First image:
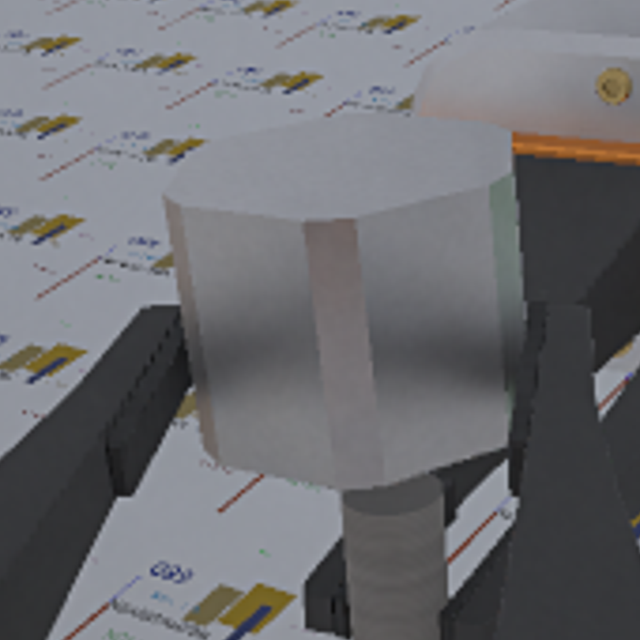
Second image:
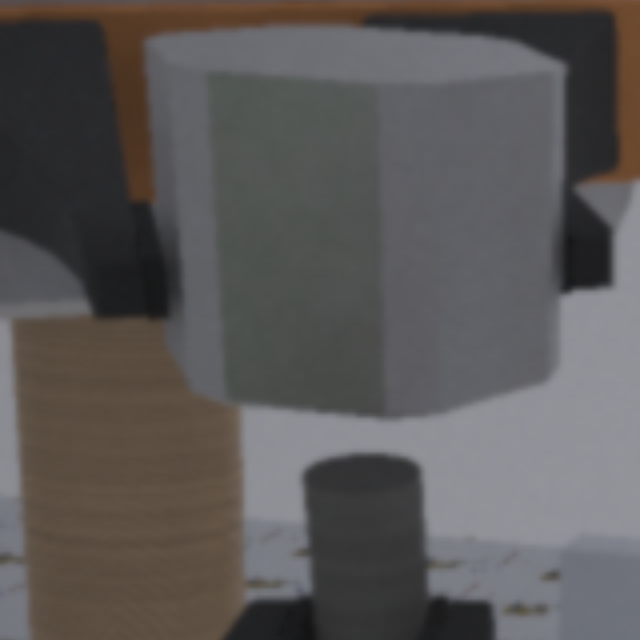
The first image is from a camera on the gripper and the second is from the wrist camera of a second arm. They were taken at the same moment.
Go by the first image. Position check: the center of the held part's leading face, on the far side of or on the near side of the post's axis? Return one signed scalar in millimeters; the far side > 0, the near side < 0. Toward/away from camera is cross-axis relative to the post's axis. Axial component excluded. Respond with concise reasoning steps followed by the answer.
The first image: leading end at (373, 411), post at (391, 491)
The second image: leading end at (364, 360), post at (362, 472)
Let g be the gap along the axis, d the offset away from the first image's camera, and s the offset to the right in the first image
s ≈ -1.0 mm
In the first image it looks 6.4 mm out along the axis: 0.89 g + 0.46 d = 6.4
In the second image it looks 7.8 mm out along the axis: 0.94 g - 0.33 d - 0.1 s = 7.8
Solving: g = 7.8 mm, d = -1.2 mm
Final answer: -1.2
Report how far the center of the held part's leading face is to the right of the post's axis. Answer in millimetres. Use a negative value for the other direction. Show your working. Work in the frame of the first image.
Leading end at (373, 411), post at (391, 491)
Gap along the axis ≈ 7.8 mm
Pushed straight on, it lands at (379, 498)
Its miss has a component of 12.7 px left
Scale that way ≈ 12.39 px/mm
Offset = 12.7 / 12.39 = 1.0 mm
Final answer: -1.0
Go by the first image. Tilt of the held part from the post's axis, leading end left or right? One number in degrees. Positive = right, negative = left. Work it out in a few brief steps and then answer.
Leading end at (373, 411)
20 mm back along its center line: (345, 171)
If it were straight, that would be at (355, 171)
The difference has a component of 10.5 px left
At about 13.5 px/mm, that's 10.5 / 13.5 = 0.8 mm
Its tail end leans asin(0.8 / 20) = 2° that way, so its leading end points right
Final answer: 2
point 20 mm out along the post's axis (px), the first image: (376, 262)
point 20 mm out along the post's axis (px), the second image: (342, 190)
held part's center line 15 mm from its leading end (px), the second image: (358, 142)
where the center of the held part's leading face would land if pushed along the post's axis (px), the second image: (371, 465)
